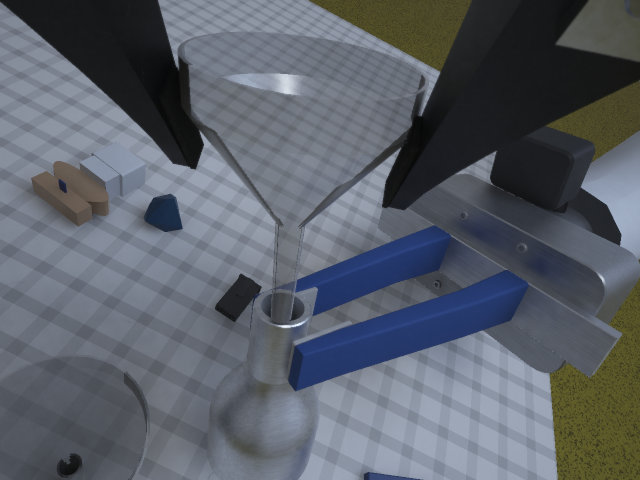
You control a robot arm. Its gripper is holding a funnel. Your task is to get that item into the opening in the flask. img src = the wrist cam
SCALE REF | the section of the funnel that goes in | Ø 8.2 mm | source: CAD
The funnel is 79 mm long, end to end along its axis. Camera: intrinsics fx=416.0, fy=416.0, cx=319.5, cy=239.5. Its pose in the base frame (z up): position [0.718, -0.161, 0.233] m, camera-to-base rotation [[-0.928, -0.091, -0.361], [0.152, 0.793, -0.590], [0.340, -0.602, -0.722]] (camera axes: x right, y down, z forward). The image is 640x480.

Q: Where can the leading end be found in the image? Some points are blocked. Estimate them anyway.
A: (281, 316)

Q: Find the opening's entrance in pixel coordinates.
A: (282, 306)

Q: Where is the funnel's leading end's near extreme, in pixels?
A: (279, 323)

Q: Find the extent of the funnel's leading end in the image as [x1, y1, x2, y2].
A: [270, 308, 291, 323]

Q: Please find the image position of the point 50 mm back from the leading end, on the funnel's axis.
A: (294, 178)

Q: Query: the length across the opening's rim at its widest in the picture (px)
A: 44 px

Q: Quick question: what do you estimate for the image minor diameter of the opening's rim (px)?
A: 28 px

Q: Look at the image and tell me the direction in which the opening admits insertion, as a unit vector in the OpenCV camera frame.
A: [-0.17, 0.85, 0.49]

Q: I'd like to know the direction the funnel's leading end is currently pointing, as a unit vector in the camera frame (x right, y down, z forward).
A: [-0.12, 0.80, 0.58]

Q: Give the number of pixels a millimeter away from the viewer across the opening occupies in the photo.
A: 1.9

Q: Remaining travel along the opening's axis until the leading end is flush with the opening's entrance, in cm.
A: 0.08 cm

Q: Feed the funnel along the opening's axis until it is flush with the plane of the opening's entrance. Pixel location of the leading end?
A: (280, 318)

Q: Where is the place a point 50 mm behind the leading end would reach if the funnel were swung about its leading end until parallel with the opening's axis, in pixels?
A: (305, 171)

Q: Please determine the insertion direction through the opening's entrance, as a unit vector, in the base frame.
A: [-0.09, 0.36, -0.93]

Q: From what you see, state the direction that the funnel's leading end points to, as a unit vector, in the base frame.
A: [-0.17, 0.28, -0.95]

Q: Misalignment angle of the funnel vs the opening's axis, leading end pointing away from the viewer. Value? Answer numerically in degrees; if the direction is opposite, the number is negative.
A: 6

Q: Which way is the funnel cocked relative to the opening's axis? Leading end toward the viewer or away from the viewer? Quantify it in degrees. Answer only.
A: Away, 6 degrees

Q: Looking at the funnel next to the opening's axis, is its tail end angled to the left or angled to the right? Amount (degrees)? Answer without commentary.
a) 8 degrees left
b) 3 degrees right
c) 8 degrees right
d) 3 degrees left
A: d

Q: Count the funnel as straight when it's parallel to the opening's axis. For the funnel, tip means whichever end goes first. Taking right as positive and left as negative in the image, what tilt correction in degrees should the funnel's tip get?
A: -3°

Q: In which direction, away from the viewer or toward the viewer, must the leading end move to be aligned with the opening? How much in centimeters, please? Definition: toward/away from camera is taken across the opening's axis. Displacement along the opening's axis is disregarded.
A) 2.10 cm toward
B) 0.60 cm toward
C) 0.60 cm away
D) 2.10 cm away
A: C

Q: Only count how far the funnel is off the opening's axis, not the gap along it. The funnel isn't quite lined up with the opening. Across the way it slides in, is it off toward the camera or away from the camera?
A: toward

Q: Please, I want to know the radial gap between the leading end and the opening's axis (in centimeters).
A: 0.60 cm
